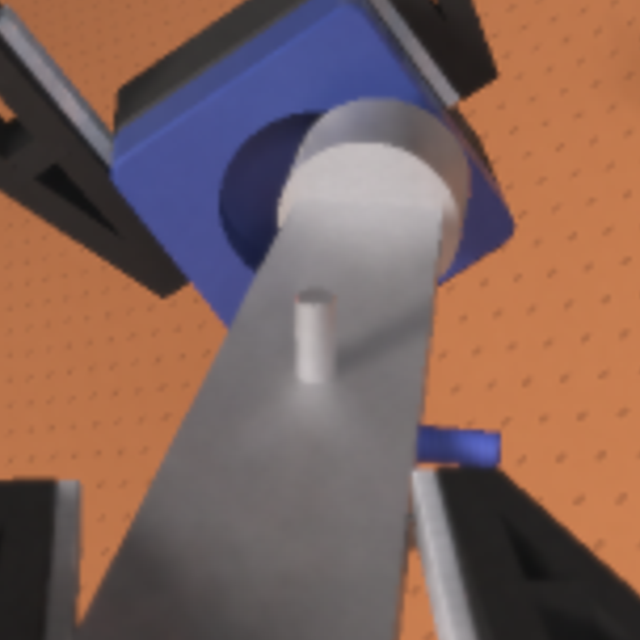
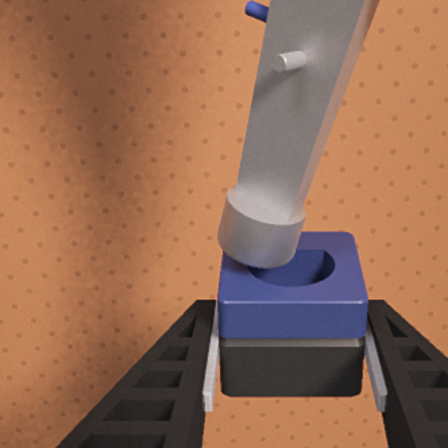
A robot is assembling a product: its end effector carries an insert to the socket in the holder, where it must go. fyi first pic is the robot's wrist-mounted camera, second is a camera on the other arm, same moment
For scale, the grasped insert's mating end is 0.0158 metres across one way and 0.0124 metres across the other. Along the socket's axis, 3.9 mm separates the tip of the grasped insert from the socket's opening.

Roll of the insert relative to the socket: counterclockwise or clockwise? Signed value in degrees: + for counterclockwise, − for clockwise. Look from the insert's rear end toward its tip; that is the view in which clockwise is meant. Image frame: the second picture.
-34

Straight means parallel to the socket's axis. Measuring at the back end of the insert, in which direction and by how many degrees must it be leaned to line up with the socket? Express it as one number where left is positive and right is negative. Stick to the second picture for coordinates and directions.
+14°

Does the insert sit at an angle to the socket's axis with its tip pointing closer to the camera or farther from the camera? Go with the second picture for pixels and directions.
Farther
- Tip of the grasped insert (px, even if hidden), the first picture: [383, 174]
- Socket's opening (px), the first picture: [314, 202]
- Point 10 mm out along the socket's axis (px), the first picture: [322, 242]
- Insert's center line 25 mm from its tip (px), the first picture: [343, 309]
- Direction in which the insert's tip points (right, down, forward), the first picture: [0.21, -0.45, 0.87]
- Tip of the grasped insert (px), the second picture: [255, 246]
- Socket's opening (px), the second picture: [290, 263]
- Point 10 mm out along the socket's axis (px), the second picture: [291, 218]
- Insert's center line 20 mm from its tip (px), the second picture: [279, 157]
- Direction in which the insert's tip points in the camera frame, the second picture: [-0.24, 0.86, 0.45]
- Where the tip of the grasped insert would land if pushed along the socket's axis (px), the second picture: [255, 263]
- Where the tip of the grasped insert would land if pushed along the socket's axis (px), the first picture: [379, 159]

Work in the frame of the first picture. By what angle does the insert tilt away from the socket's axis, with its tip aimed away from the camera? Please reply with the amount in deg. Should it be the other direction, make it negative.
-3

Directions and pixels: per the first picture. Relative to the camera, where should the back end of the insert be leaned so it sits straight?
Toward the camera
